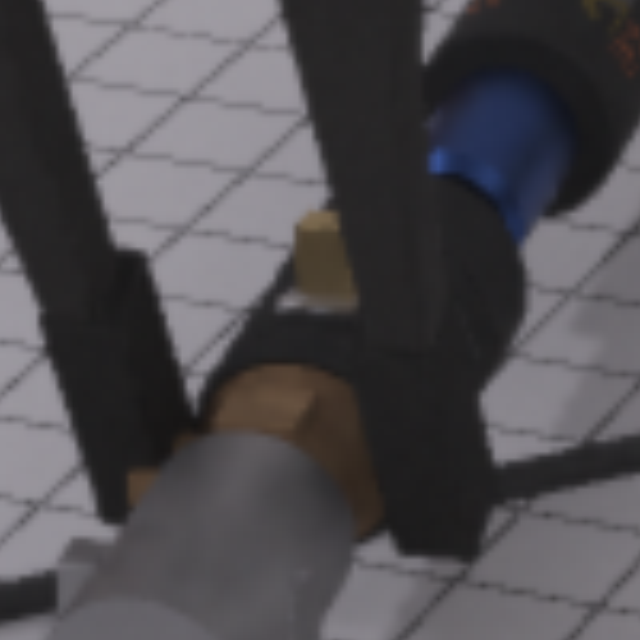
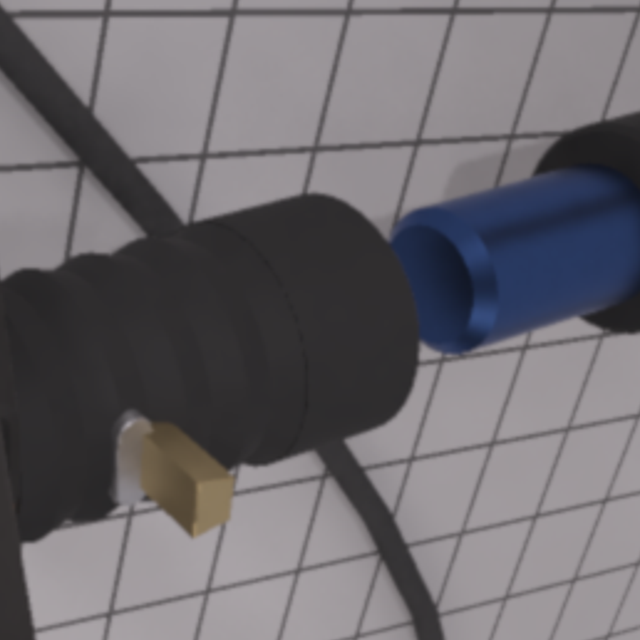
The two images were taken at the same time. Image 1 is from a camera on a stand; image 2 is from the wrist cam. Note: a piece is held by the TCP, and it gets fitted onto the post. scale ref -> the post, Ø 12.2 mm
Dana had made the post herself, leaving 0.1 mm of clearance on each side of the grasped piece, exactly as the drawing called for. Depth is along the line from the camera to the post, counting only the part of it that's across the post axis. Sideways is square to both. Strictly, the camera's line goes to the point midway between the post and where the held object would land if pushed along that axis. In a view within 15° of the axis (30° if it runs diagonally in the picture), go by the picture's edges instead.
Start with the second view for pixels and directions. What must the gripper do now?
It's lined up and straight, so push it straight on.
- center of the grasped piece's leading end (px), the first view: [417, 275]
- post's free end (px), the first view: [448, 225]
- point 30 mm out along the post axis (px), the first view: [341, 390]
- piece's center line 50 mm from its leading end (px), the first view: [226, 567]
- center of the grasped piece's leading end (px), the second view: [333, 312]
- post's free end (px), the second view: [426, 284]
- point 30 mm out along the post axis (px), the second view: [102, 381]
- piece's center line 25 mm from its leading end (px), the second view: [50, 396]
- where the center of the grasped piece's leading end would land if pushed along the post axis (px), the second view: [425, 284]
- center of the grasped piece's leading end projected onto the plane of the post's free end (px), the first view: [449, 226]
